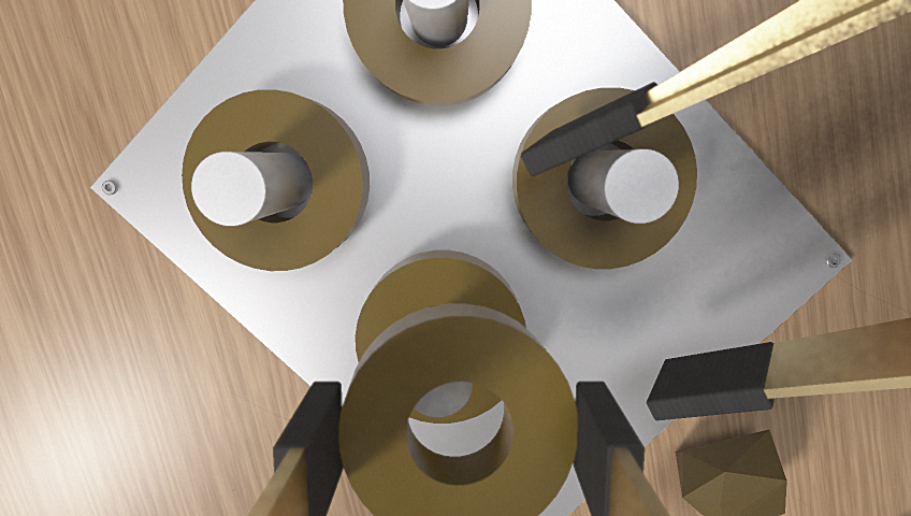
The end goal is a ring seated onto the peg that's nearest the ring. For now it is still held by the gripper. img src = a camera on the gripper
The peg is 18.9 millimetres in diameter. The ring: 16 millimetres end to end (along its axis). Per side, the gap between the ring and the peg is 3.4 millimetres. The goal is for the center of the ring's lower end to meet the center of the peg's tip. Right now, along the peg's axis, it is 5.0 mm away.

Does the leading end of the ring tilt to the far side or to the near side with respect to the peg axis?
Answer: Far side
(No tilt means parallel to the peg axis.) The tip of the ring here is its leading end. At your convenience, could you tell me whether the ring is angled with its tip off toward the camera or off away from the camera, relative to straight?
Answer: Away
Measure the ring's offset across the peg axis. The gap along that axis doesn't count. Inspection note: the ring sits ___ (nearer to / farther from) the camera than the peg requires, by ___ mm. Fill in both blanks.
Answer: Farther from, 4.9 mm
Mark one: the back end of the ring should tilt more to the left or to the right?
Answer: left
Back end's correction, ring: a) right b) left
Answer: b
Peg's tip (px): (437, 384)
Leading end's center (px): (455, 410)
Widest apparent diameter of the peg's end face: 69 px
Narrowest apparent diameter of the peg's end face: 66 px
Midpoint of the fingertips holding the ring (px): (458, 424)
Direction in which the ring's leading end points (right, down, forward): [-0.07, -0.11, 0.99]
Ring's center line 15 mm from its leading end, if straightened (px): (455, 435)
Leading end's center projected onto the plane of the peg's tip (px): (455, 402)
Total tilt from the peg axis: 5.2 degrees
